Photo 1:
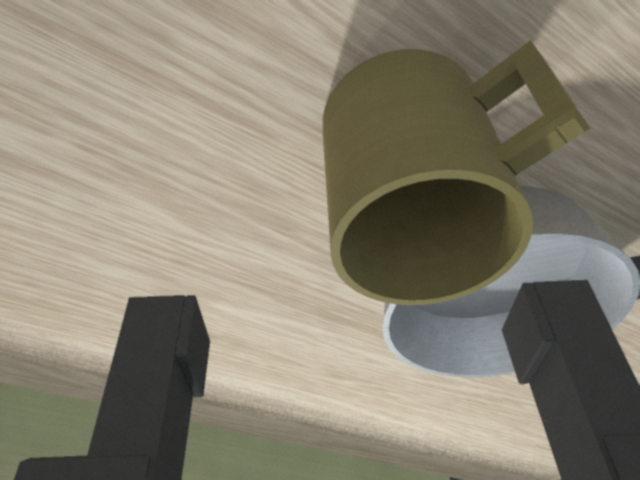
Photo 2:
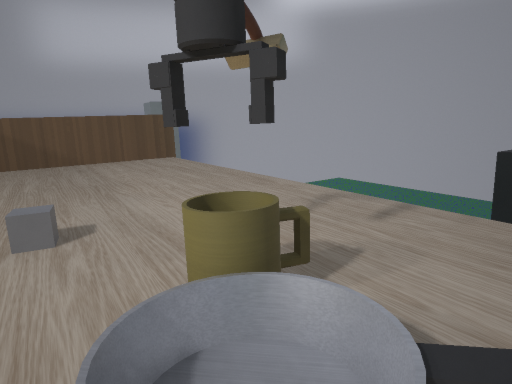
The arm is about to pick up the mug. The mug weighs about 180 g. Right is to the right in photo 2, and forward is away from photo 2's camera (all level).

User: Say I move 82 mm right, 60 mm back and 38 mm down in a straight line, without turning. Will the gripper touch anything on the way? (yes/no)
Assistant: no
